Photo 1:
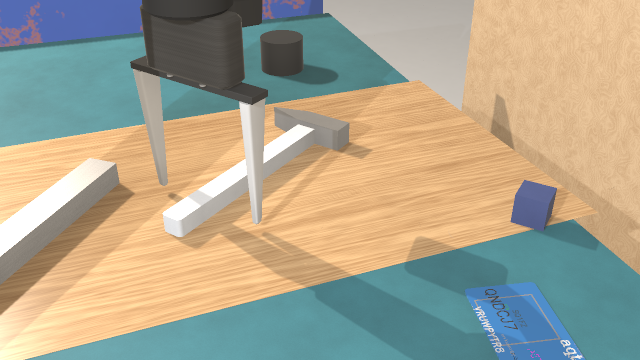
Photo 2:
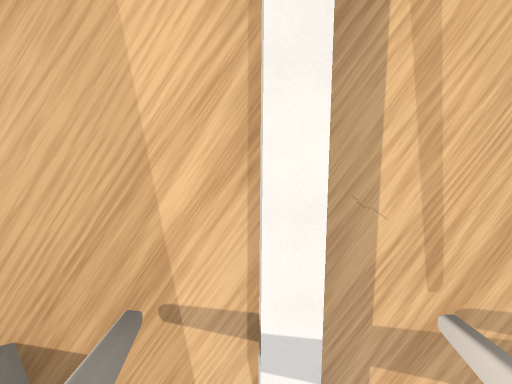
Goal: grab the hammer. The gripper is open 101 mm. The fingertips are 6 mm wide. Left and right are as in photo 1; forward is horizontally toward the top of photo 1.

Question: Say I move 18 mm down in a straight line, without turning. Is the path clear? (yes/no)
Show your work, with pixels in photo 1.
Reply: Path of the gripper's tip: [208, 202] to [210, 220]
Height above the table: 7 mm to -11 mm
After 7 mm, a finger hits the table at [256, 227].
Answer: no
